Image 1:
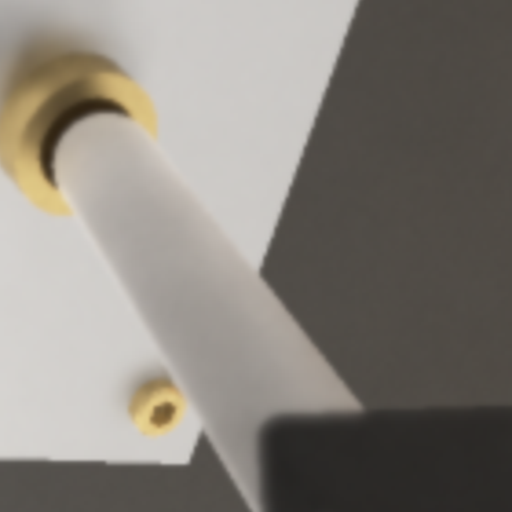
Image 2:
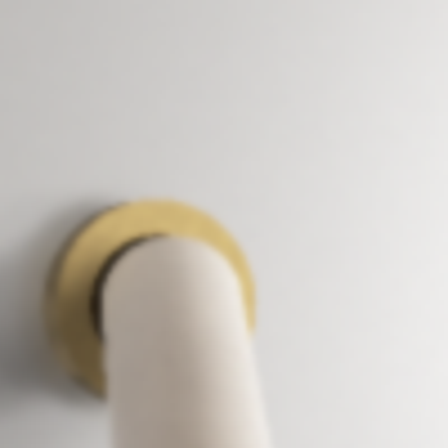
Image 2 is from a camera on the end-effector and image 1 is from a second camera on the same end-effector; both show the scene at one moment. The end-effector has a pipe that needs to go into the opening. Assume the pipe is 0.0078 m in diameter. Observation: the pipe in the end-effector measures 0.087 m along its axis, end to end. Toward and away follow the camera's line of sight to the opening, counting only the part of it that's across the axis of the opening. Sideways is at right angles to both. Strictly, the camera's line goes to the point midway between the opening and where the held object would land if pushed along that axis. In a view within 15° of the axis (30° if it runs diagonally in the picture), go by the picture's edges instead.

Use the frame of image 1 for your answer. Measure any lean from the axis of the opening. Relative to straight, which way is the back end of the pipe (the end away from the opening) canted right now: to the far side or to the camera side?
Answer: Camera side
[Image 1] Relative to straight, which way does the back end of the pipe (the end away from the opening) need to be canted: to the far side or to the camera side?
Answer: Far side
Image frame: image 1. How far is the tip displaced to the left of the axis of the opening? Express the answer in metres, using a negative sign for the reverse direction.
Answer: 0.0000
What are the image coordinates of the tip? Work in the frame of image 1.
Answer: (107, 166)
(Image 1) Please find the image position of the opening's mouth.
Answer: (87, 145)
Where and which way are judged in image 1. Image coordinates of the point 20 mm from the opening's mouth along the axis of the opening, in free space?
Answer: (244, 310)
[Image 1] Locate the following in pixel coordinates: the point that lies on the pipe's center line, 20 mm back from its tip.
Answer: (175, 266)
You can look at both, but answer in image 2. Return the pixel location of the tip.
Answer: (171, 303)
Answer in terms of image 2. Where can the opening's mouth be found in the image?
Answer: (157, 304)
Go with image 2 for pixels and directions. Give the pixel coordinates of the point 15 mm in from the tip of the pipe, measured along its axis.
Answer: (183, 398)
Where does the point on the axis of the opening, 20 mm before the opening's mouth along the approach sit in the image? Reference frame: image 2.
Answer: (270, 295)
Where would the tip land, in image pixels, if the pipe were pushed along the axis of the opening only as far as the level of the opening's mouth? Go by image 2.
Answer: (157, 304)
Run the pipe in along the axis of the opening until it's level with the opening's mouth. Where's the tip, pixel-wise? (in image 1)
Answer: (87, 145)
